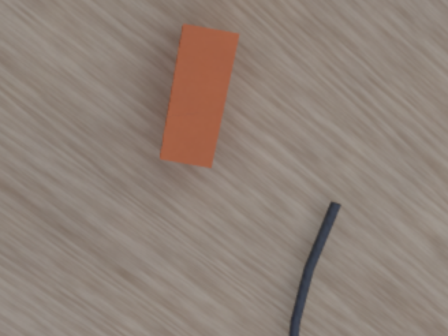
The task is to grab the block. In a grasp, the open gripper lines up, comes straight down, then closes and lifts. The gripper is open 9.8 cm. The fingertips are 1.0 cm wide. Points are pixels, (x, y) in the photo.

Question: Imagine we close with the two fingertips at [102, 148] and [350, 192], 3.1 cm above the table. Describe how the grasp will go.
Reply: The fingers miss it, and close on air.
